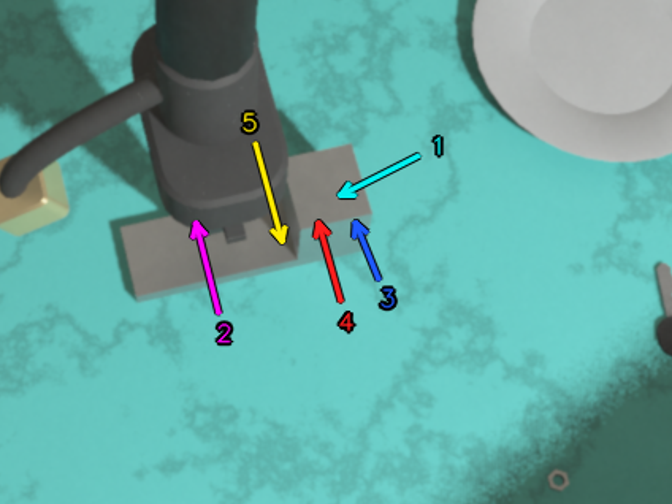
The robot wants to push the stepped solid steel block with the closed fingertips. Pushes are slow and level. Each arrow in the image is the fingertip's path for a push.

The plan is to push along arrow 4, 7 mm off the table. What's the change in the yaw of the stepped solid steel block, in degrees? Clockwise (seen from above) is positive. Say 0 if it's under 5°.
-21
